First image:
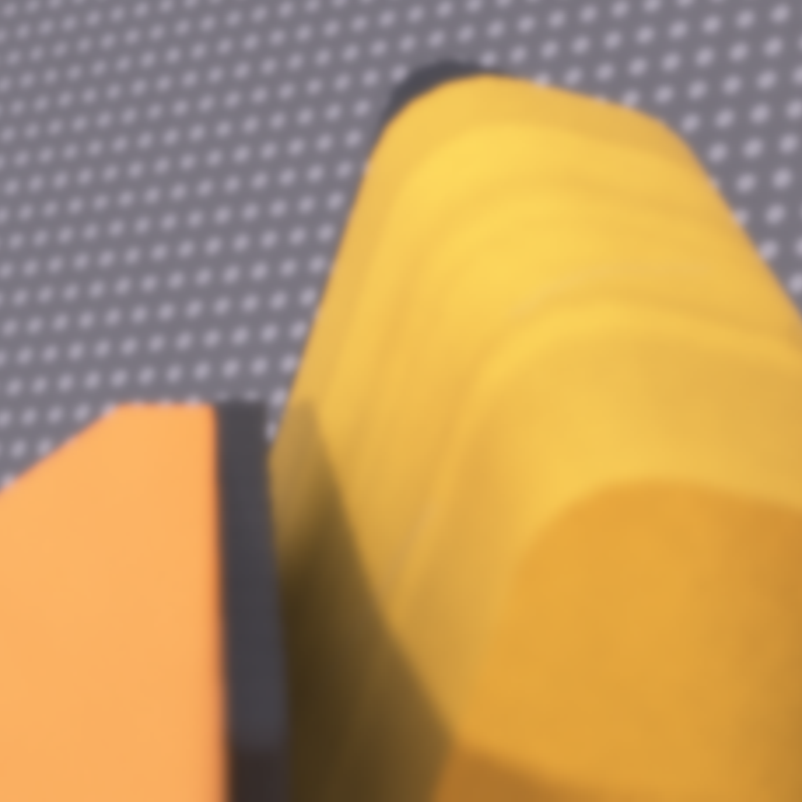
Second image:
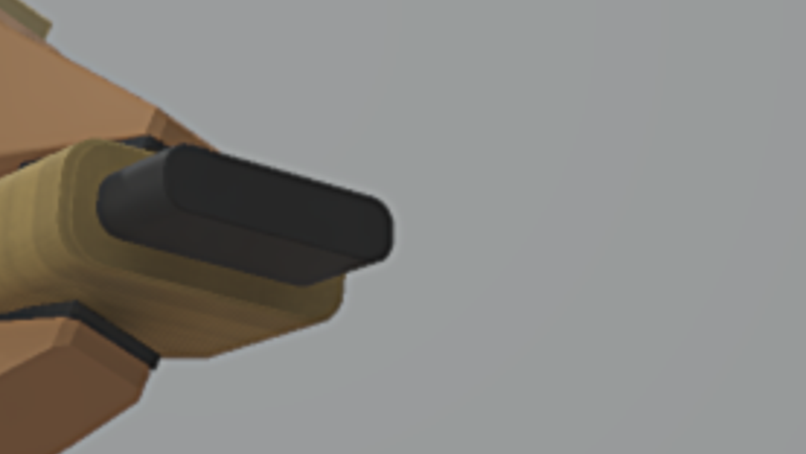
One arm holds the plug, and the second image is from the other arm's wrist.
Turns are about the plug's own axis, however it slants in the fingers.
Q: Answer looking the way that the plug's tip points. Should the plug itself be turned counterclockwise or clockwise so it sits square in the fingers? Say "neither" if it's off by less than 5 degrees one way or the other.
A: counterclockwise

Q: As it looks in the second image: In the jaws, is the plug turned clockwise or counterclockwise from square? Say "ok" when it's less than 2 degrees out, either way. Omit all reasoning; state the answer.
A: counterclockwise
